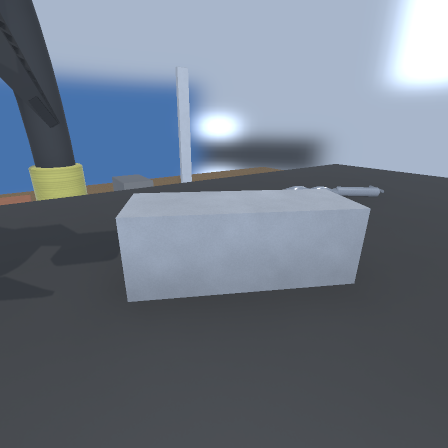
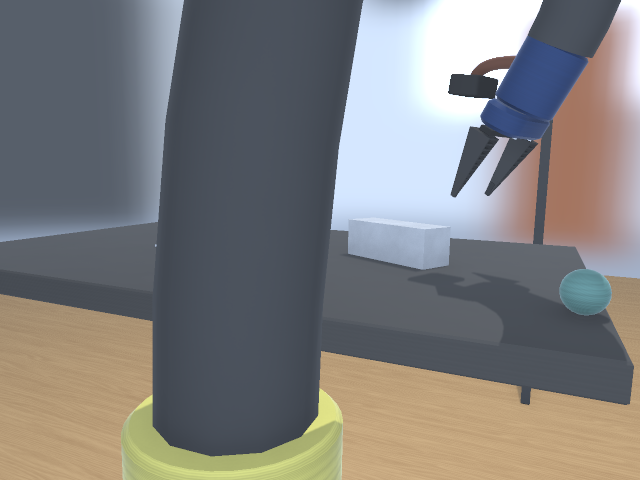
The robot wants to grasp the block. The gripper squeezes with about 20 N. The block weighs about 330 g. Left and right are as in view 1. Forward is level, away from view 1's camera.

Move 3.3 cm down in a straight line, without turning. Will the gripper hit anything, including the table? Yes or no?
No
